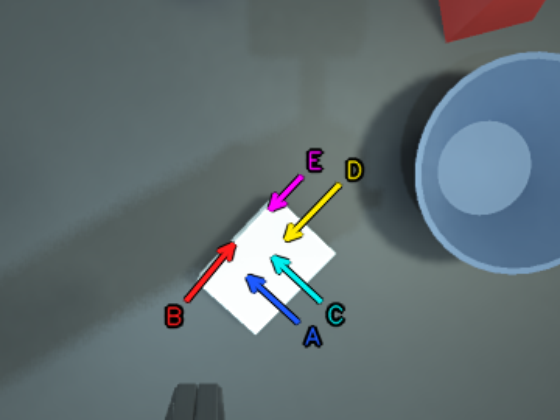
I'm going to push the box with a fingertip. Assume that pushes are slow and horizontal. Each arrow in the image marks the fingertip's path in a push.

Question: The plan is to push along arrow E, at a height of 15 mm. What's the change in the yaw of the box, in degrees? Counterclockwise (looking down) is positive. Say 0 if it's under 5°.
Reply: 13
